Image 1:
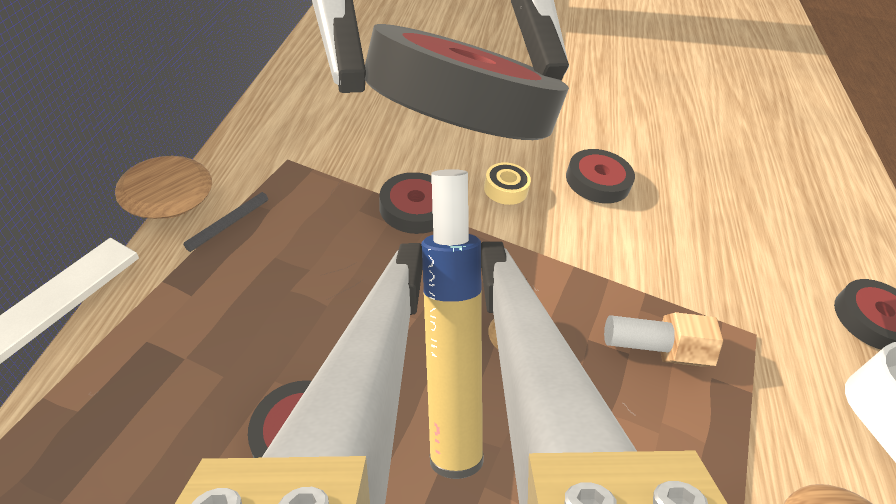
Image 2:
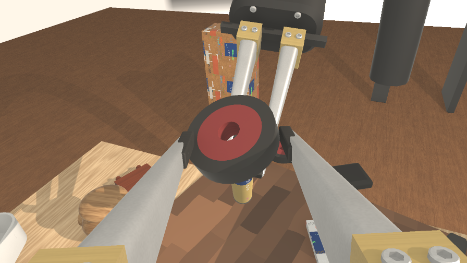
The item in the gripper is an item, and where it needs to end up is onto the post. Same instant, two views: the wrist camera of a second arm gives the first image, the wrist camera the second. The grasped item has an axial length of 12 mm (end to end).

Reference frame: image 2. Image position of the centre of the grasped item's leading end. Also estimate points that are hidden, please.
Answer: (235, 143)
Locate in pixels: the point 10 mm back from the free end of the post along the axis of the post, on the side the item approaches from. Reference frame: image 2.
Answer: (240, 150)
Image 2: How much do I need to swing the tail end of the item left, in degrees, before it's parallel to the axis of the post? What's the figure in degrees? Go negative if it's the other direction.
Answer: -15
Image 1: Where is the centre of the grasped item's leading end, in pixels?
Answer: (458, 104)
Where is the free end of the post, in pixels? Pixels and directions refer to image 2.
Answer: (240, 157)
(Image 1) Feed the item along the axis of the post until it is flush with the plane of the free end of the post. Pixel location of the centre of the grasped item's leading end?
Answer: (459, 172)
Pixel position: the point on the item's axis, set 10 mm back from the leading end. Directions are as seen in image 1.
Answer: (470, 63)
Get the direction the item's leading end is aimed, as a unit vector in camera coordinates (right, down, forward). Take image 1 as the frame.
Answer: [-0.28, 0.87, 0.41]
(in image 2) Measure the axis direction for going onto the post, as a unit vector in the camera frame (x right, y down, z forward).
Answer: [0.04, 0.43, 0.90]
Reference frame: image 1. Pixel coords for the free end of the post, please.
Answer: (449, 172)
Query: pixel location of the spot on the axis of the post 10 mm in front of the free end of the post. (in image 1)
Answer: (448, 133)
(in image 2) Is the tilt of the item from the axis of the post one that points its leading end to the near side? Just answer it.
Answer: Yes
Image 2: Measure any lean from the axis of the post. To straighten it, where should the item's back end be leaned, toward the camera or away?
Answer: It should be leaned toward the camera.
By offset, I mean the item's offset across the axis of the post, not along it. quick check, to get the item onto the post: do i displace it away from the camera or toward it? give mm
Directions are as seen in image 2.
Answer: toward the camera, 1 mm
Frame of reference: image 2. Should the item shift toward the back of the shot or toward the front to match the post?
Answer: Toward the front
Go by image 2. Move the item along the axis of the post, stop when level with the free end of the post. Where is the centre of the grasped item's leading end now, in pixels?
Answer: (236, 155)
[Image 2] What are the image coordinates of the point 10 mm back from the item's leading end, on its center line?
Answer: (229, 133)
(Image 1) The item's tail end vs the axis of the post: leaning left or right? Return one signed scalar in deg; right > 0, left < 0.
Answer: +18
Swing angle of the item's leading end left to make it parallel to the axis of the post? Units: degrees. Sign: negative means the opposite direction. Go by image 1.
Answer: -18
